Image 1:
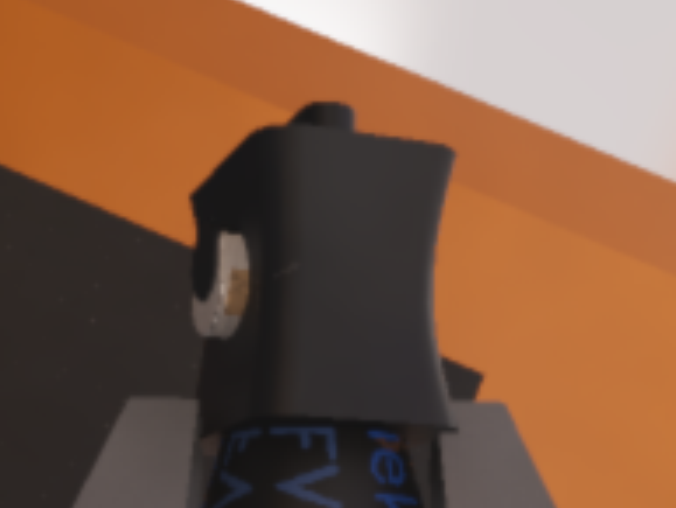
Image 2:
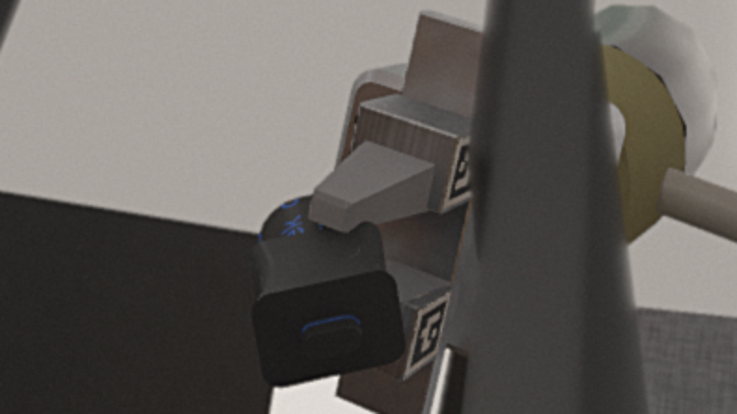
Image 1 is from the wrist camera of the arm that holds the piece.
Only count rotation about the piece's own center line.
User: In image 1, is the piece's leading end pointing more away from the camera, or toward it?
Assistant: away

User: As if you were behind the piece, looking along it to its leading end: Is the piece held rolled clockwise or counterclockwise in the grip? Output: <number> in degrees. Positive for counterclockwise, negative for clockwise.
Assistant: -20

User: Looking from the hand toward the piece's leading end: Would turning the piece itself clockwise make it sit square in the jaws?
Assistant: no
